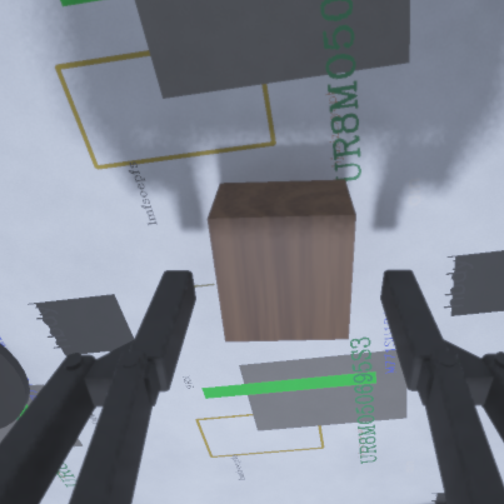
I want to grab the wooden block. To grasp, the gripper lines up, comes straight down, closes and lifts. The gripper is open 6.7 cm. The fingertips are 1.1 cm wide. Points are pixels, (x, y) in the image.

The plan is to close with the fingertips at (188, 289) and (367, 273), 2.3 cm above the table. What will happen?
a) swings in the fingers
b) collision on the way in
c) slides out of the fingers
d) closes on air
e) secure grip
e
